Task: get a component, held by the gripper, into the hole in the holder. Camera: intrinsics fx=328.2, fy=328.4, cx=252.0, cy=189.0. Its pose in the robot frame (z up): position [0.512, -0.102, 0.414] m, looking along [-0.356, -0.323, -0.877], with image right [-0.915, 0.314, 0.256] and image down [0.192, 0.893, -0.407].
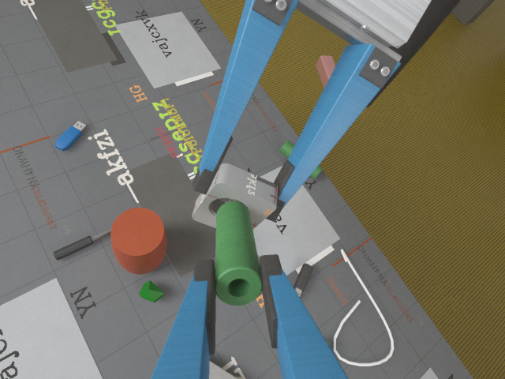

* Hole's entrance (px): (228, 210)
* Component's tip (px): (233, 216)
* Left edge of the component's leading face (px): (216, 214)
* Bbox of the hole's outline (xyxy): [210, 199, 246, 220]
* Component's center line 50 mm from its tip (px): (237, 263)
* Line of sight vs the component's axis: 28°
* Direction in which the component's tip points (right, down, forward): [-0.09, -0.39, 0.91]
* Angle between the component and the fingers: 0°
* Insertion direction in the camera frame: [0.11, -0.78, 0.62]
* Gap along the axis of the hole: 6 mm
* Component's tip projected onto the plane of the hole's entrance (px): (234, 209)
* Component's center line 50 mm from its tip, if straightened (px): (220, 292)
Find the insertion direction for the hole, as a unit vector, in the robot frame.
[-0.47, -0.86, -0.20]
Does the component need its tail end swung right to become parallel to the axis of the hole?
No
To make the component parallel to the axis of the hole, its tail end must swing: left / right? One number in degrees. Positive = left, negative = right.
+6
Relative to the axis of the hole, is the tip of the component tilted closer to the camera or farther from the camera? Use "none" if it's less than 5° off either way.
Farther
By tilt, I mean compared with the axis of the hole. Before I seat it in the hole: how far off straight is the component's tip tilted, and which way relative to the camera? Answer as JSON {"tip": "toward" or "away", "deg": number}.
{"tip": "away", "deg": 30}
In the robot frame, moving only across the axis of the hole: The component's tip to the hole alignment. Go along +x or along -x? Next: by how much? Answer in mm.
+x, 3 mm
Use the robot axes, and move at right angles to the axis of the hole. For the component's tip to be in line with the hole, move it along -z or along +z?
-z
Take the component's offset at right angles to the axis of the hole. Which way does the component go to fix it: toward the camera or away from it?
Away from the camera, 2 mm.
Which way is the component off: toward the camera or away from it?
Toward the camera, 2 mm.
